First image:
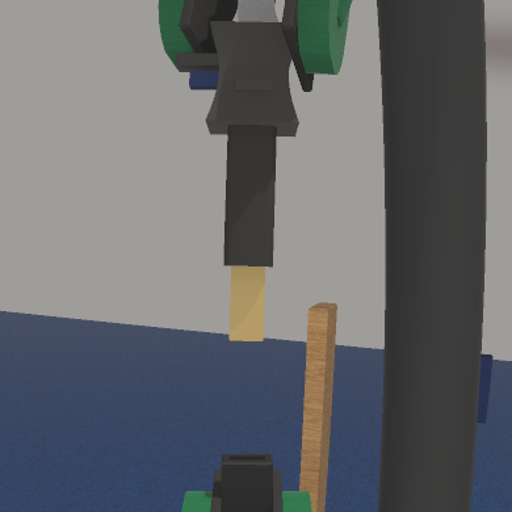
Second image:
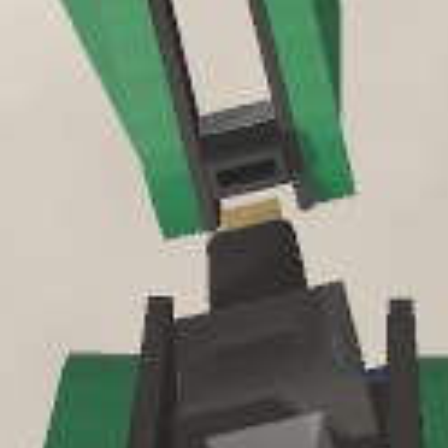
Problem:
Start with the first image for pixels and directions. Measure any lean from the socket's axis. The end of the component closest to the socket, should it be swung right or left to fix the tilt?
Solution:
It should be swung right.
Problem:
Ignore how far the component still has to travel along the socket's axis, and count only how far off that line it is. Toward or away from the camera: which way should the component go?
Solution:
Away from the camera
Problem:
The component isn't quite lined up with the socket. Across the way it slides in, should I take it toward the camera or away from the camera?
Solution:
away
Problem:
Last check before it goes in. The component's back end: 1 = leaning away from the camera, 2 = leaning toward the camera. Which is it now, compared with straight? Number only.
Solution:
1
